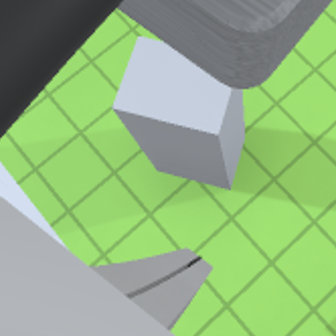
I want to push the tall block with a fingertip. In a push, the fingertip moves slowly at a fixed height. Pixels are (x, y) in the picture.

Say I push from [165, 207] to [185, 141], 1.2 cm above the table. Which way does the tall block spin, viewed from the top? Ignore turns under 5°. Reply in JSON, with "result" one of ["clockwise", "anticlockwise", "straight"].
{"result": "clockwise"}
